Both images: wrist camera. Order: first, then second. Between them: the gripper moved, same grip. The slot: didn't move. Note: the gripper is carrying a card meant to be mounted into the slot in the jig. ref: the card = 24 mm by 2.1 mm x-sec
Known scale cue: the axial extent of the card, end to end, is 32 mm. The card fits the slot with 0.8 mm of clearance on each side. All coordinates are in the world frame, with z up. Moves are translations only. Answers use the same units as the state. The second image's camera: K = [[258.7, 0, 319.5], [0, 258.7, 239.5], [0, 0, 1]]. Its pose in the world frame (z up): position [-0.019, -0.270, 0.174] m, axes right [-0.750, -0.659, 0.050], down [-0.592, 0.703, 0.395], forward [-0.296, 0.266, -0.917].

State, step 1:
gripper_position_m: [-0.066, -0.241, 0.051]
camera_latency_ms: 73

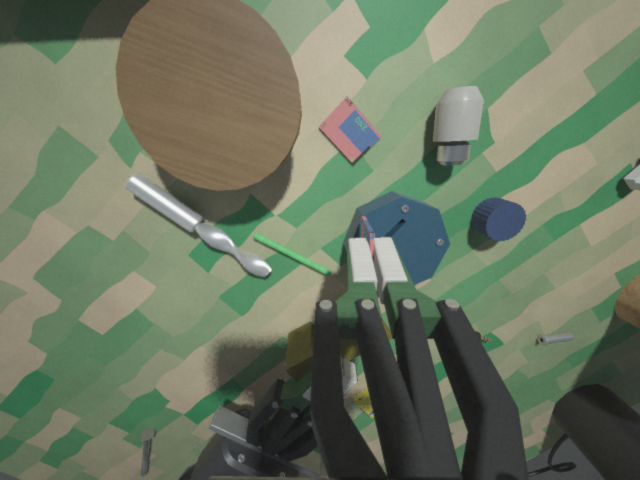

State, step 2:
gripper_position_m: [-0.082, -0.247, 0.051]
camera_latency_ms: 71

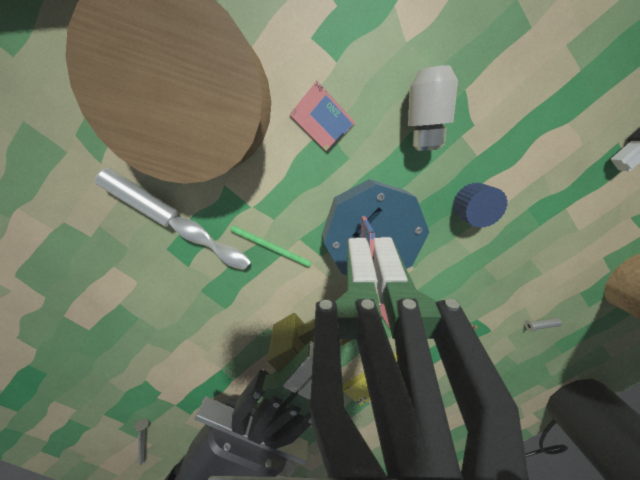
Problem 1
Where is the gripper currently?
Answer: [-0.082, -0.247, 0.051]
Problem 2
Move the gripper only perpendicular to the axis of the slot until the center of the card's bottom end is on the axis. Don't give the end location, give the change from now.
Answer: [0.000, -0.006, 0.000]
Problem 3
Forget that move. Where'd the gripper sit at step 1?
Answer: [-0.066, -0.241, 0.051]
